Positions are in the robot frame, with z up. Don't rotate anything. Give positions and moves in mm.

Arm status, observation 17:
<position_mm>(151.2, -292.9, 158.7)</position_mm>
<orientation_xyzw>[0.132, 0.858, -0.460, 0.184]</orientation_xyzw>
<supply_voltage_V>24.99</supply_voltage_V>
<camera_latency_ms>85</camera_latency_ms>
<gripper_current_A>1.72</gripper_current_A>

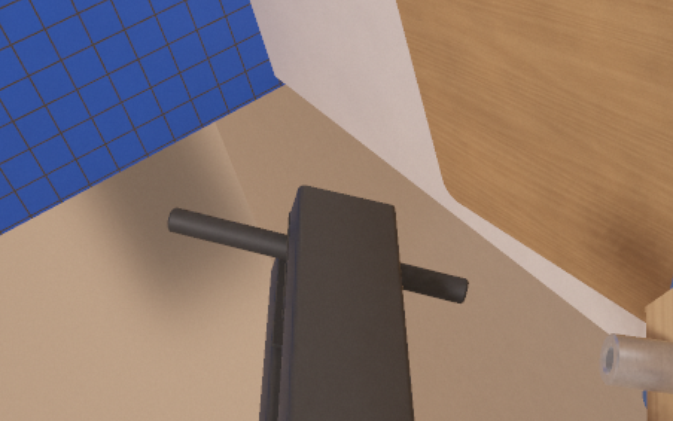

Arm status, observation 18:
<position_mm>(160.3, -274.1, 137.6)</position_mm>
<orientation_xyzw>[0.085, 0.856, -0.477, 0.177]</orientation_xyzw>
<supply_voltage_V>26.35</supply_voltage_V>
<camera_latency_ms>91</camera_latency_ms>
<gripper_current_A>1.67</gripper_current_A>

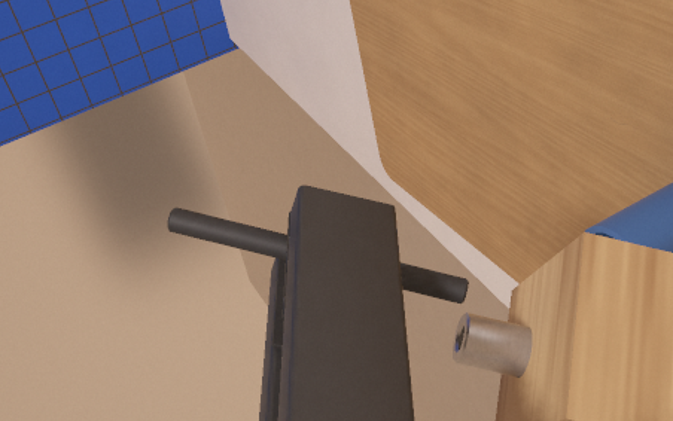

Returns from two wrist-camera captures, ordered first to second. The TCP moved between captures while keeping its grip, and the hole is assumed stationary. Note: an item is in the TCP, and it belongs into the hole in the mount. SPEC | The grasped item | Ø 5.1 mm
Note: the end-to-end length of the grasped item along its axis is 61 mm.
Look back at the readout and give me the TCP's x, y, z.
(160.3, -274.1, 137.6)

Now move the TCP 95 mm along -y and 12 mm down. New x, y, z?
(160.3, -369.1, 125.6)

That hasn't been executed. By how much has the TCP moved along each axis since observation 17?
(9.1, 18.8, -21.1)
